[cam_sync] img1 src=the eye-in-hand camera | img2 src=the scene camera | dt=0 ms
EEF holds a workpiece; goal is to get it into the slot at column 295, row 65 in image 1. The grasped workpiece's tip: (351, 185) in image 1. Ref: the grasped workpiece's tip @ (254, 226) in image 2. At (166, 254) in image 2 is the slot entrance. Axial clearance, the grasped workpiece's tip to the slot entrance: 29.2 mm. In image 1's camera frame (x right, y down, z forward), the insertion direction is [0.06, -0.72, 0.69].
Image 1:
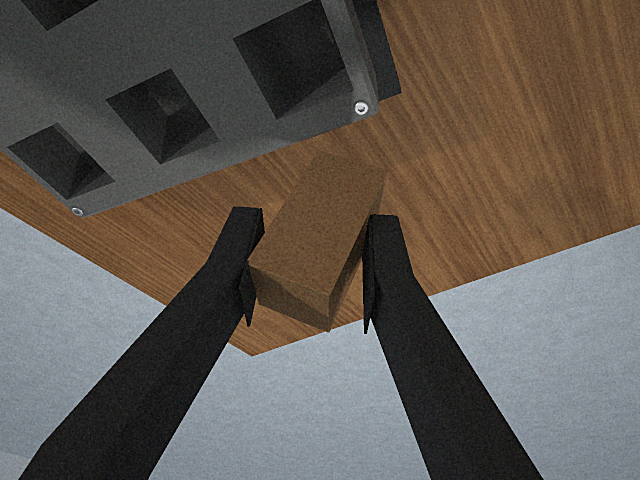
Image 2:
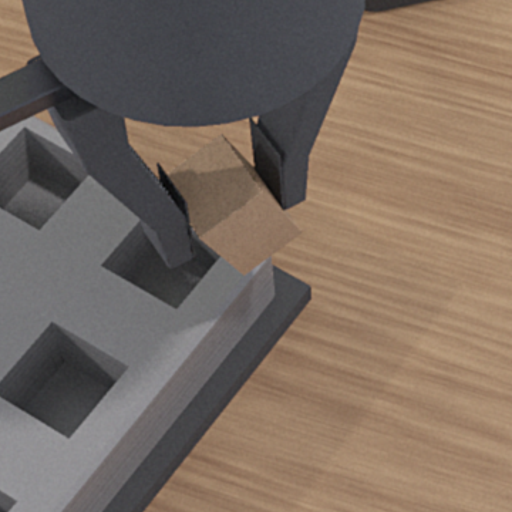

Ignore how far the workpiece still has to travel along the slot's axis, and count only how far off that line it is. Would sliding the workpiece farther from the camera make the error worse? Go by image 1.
Yes
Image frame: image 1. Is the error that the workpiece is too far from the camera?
Yes
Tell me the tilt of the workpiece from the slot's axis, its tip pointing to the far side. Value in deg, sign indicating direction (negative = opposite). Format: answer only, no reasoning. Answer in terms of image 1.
-10.2
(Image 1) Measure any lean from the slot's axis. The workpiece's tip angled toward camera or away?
toward
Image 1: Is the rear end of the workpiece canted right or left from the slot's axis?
left
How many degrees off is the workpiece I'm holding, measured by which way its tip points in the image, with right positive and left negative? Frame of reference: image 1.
19.4°
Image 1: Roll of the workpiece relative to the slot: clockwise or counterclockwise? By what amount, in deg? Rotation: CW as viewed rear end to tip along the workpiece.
clockwise, 24.5°
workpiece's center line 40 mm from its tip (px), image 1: (293, 293)
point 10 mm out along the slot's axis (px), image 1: (292, 79)
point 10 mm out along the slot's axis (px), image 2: (163, 236)
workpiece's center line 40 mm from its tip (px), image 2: (212, 187)
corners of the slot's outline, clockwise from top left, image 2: (156, 200), (232, 242), (176, 309), (100, 265)
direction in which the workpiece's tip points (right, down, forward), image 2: [0.19, 0.21, 0.96]
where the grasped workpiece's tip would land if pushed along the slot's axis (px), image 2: (260, 280)
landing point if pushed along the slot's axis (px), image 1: (351, 135)
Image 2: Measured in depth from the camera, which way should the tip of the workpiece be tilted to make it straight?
Toward the camera
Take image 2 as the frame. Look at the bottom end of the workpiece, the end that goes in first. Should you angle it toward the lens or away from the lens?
toward
